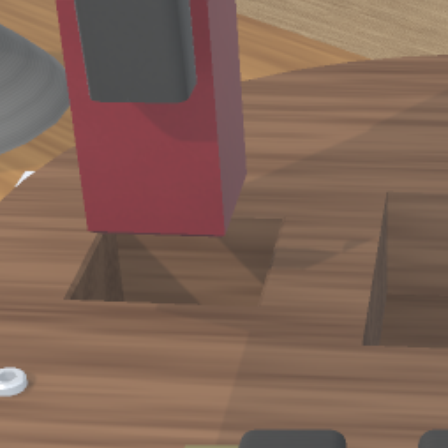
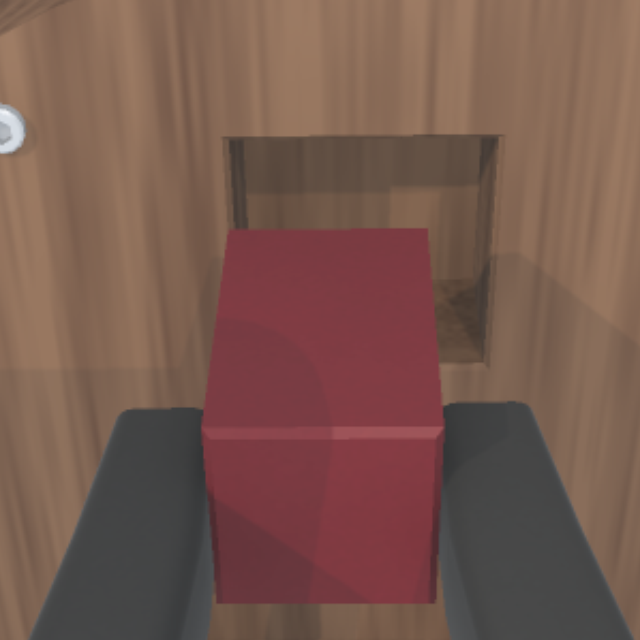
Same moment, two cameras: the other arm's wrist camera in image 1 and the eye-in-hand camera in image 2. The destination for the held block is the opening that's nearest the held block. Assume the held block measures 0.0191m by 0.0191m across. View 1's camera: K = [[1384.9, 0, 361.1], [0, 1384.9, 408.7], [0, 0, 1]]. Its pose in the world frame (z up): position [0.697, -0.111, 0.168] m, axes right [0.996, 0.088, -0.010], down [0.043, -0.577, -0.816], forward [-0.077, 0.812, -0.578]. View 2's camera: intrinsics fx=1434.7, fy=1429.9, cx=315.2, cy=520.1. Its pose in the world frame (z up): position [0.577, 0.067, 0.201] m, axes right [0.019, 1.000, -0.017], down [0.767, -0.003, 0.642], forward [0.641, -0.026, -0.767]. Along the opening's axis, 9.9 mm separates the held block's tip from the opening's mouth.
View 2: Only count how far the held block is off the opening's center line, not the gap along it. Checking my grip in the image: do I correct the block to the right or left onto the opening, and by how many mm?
Right, 3.5 mm
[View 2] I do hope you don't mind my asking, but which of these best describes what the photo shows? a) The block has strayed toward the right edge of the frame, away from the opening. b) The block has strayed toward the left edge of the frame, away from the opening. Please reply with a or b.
b
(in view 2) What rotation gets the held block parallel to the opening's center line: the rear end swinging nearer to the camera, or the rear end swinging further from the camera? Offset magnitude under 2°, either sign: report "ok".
ok
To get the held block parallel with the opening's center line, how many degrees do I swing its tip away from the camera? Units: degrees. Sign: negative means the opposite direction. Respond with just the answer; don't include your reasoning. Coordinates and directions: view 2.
0
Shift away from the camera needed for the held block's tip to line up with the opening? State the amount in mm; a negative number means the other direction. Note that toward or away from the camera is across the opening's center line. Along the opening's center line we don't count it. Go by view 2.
-0.1
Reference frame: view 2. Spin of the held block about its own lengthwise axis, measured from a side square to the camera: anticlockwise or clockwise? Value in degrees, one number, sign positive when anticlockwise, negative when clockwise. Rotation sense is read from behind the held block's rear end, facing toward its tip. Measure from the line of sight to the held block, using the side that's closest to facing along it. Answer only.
2
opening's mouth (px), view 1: (180, 254)
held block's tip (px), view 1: (170, 205)
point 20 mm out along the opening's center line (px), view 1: (168, 129)
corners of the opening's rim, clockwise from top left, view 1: (112, 210), (282, 215), (256, 304), (68, 297)
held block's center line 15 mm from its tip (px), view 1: (160, 106)
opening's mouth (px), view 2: (363, 260)
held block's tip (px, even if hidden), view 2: (328, 310)
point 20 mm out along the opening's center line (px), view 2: (364, 365)
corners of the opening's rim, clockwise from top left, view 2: (228, 142), (499, 139), (484, 366), (242, 367)
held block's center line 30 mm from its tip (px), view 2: (324, 498)
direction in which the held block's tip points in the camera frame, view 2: [0.02, -0.64, 0.77]
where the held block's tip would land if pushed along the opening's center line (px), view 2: (329, 261)
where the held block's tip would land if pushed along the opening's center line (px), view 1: (176, 266)
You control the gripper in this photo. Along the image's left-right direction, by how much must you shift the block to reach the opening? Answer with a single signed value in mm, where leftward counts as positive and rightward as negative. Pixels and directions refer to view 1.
-0.8 mm
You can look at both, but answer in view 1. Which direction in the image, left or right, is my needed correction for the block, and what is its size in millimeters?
Right, 0.8 mm
